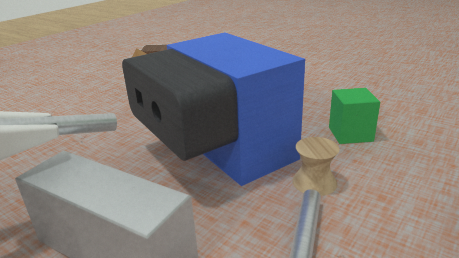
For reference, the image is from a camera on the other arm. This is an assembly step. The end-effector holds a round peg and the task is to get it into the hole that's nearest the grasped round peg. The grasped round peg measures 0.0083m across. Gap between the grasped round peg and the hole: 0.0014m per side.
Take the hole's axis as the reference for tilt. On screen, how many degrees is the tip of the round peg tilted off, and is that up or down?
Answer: 13°, down

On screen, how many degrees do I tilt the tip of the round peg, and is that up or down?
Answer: 13°, up

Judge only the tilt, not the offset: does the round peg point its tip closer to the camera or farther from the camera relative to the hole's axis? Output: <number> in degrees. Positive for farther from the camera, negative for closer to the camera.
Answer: 7

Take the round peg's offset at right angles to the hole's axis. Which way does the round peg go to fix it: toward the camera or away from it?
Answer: Toward the camera, 2.7 mm.

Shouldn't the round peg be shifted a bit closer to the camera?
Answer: Yes

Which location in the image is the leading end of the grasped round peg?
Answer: (113, 122)

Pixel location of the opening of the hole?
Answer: (156, 111)

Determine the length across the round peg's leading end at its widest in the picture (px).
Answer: 18 px

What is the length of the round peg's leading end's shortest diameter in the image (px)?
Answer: 6 px

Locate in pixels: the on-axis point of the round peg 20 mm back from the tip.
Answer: (68, 124)

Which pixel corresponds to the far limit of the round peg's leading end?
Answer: (110, 122)

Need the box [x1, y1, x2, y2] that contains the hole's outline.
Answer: [151, 101, 161, 122]

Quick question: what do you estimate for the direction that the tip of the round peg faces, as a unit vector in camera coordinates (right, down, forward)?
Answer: [0.81, -0.07, 0.58]

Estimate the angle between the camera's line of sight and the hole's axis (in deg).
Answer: 71°

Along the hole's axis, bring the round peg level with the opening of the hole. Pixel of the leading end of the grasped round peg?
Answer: (153, 110)

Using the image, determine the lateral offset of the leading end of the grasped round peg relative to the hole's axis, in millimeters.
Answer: 2.9 mm
